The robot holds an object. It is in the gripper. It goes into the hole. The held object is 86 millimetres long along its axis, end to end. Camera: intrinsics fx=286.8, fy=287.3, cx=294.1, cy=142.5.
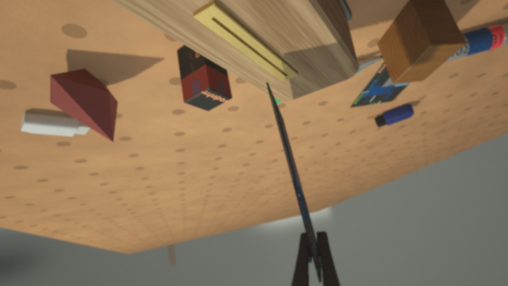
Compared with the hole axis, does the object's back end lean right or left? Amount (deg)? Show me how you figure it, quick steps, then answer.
Tip at [276, 104]
50 mm back along its center line: [300, 194]
If it were straight, that would be at [290, 196]
The difference has a component of 10.1 px right
At about 2.01 px/mm, that's 10.1 / 2.01 = 5.0 mm
Its back end leans asin(5.0 / 50) = 6° that way, so its tip points left
=> right, 6°
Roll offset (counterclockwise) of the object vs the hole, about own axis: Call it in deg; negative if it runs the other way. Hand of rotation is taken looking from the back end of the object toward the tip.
-22
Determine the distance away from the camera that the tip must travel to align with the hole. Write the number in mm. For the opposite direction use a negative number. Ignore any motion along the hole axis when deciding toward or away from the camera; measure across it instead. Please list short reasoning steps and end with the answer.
Tip at [276, 104], hole at [256, 52]
Gap along the axis ≈ 10.0 mm
Pushed straight in, it lands at [273, 87]
Its miss has a component of 36.6 px away from the camera
Scale that way ≈ 1.05 px/mm
Offset = 36.6 / 1.05 = 34.9 mm
=> -34.9
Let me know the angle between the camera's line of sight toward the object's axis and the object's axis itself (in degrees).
67°
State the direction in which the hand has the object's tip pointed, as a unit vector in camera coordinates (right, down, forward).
[-0.26, -0.93, 0.26]
